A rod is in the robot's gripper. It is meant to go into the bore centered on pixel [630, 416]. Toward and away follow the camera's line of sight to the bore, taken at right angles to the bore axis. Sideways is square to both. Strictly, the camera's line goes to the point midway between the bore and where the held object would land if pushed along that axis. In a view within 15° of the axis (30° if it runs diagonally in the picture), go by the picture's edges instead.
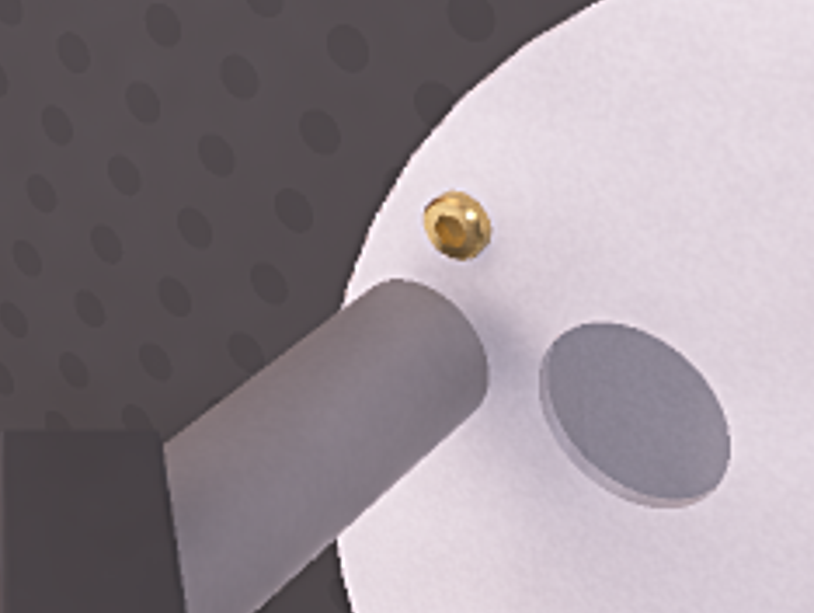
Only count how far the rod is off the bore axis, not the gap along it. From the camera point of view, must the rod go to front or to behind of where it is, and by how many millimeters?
To front, 8.6 mm
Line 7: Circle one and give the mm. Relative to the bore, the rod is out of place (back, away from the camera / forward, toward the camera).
Back, away from the camera, 8.6 mm
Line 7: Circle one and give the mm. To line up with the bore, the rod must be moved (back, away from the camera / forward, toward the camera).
Forward, toward the camera, 8.6 mm
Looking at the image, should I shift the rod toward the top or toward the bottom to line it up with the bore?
Shift it toward the bottom of the image.
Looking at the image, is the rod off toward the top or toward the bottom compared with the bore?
It's off toward the top of the image.
